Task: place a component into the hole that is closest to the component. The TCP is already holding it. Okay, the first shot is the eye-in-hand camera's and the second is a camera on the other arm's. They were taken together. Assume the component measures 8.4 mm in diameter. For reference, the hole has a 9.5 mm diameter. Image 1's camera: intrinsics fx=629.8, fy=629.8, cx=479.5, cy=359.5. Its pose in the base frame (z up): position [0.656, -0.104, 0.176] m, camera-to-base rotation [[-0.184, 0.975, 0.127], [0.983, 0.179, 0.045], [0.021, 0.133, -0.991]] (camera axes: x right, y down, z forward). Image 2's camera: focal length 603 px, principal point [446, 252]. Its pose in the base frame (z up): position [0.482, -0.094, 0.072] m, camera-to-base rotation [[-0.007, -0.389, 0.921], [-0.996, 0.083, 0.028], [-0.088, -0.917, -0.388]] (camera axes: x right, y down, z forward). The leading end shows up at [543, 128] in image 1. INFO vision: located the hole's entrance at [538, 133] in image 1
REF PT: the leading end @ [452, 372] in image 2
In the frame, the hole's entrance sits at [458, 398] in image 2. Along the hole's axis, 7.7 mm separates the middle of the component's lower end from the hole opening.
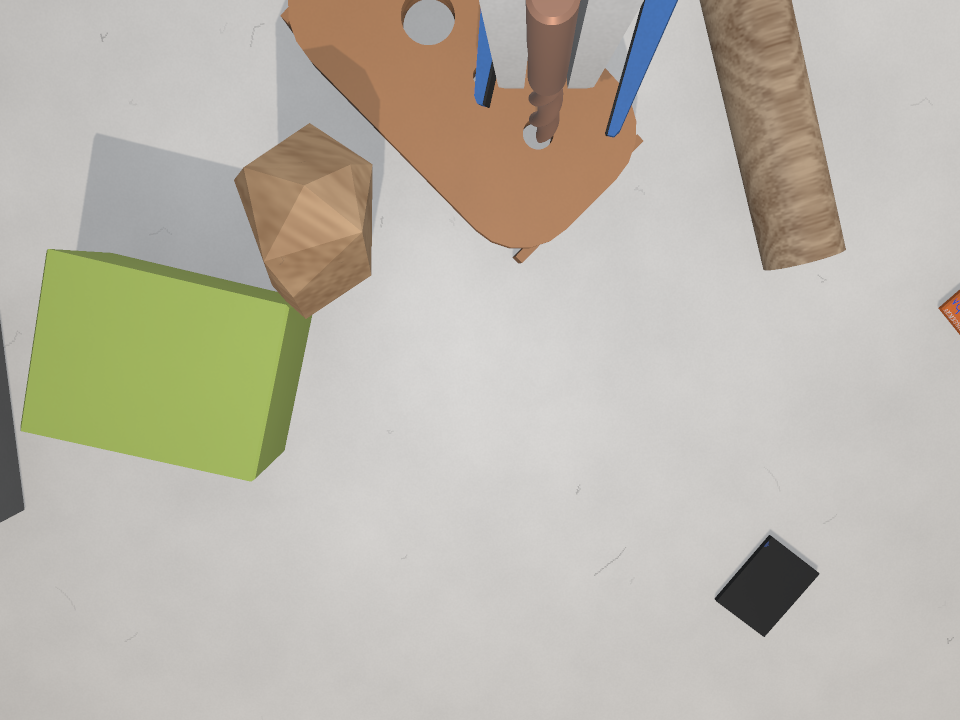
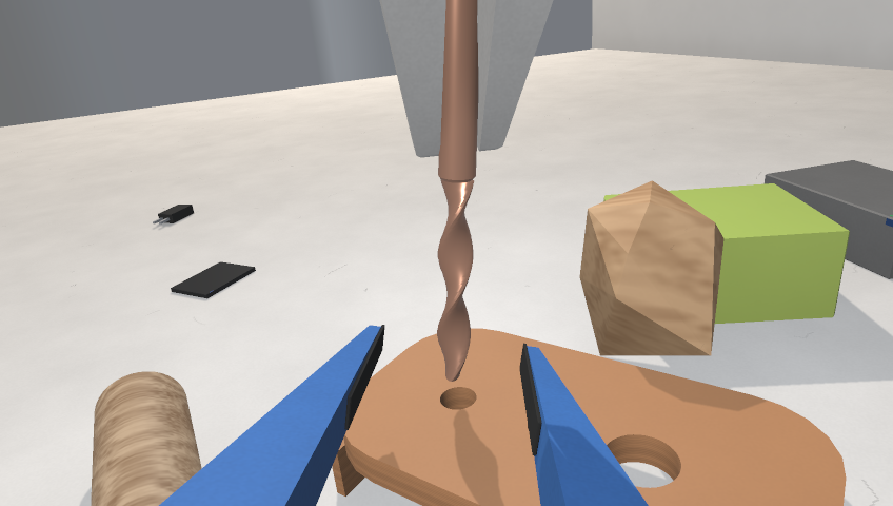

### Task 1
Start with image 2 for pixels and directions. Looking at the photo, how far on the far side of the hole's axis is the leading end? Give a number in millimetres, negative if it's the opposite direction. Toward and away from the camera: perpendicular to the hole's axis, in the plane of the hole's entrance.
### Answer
+0.3
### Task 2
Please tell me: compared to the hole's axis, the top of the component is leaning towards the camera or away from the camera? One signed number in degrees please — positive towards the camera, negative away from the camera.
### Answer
-1
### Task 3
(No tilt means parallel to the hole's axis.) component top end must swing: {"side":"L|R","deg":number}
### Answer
{"side":"L","deg":6}
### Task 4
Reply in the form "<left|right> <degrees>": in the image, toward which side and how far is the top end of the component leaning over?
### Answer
right 6
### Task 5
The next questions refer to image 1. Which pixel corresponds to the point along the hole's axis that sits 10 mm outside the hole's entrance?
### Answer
[542, 125]
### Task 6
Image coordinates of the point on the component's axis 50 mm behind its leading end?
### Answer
[547, 76]
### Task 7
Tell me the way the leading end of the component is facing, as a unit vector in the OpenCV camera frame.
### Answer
[0.08, -0.14, 0.99]
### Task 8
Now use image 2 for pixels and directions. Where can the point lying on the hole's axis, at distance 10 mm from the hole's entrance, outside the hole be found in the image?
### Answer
[455, 365]
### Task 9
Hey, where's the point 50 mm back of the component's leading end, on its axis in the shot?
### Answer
[457, 179]
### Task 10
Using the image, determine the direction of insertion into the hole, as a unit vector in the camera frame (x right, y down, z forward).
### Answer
[0.09, 0.92, 0.39]
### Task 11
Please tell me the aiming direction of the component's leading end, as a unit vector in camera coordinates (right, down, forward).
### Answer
[-0.01, 0.93, 0.37]
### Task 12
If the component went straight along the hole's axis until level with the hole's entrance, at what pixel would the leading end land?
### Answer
[455, 397]
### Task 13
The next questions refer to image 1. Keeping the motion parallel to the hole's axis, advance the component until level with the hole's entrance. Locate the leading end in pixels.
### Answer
[540, 134]
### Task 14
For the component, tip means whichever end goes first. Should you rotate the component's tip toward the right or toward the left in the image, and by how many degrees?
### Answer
Toward the left, 6°
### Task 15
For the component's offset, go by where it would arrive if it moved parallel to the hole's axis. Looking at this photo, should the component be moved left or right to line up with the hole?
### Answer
It should be moved left.
